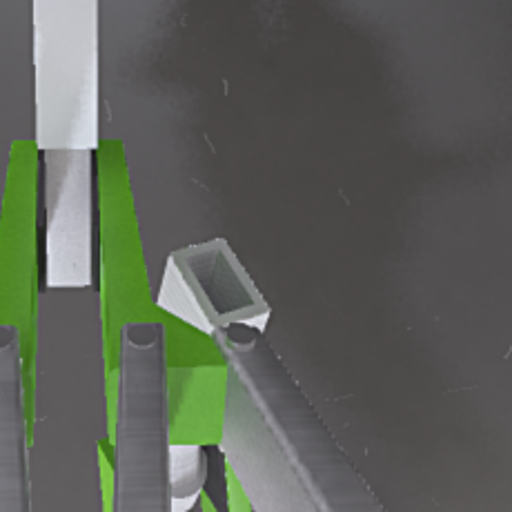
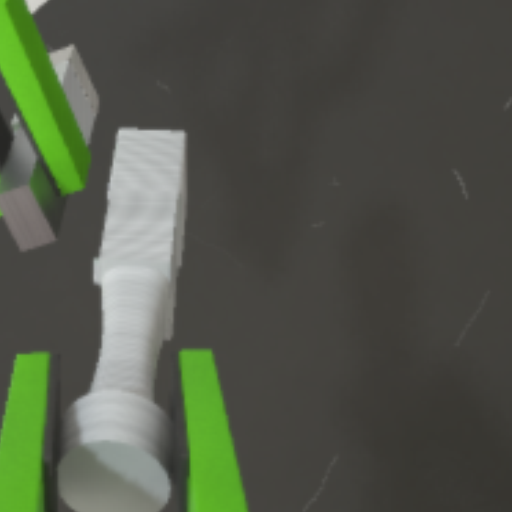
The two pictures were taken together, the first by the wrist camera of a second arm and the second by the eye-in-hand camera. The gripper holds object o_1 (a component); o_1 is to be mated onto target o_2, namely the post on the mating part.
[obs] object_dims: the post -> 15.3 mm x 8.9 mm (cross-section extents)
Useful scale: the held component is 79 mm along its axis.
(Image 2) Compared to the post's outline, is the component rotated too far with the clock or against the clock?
with

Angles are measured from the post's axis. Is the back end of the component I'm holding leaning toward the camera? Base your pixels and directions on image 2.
No.

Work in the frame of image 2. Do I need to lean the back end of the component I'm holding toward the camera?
Yes.

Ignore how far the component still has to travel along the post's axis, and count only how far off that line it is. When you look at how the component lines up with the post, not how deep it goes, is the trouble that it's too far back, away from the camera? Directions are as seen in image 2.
No

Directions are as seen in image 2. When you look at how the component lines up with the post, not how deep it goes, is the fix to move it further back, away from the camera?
Yes

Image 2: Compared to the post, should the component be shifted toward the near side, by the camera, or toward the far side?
Toward the far side, 21.4 mm.

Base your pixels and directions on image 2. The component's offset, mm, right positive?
25.1 mm

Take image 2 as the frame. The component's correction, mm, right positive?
-25.1 mm
